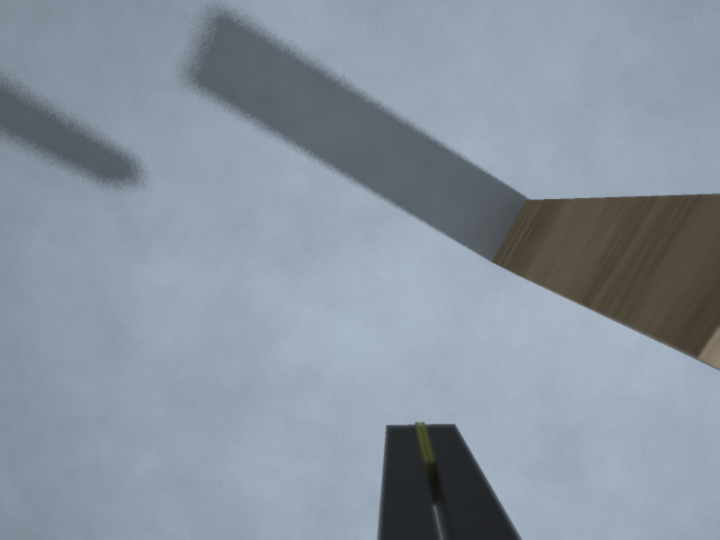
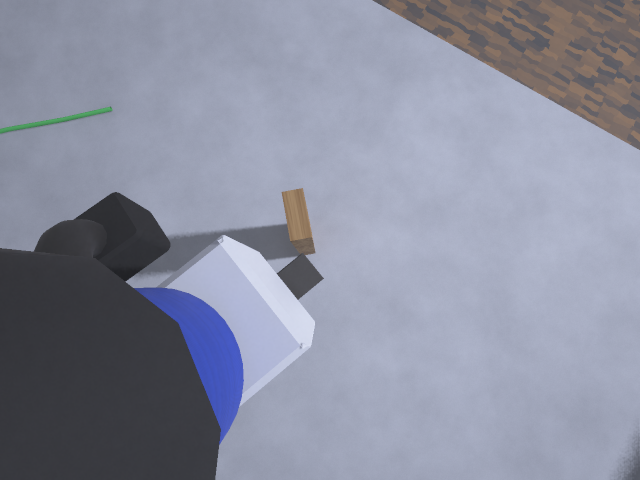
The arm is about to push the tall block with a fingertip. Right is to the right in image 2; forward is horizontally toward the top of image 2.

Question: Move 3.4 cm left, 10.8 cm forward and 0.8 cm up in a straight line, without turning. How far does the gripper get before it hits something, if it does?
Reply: All the way
